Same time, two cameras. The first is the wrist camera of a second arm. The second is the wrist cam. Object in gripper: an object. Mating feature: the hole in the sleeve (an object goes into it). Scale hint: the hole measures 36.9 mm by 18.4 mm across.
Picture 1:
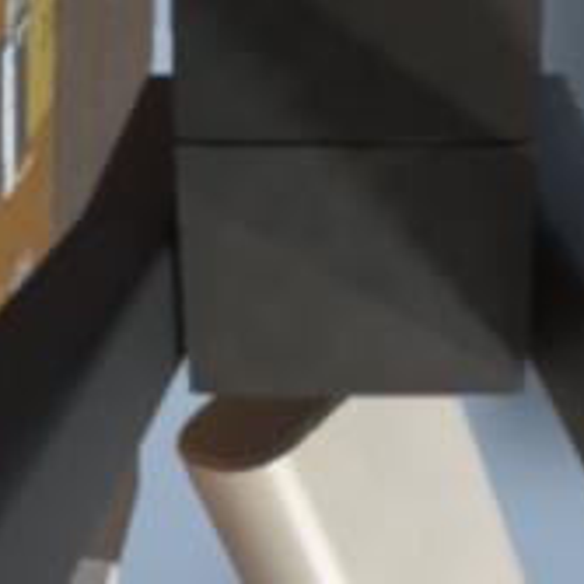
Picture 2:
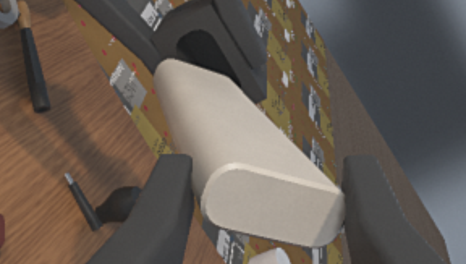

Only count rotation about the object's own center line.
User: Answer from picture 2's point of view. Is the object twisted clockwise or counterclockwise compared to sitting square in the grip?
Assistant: clockwise
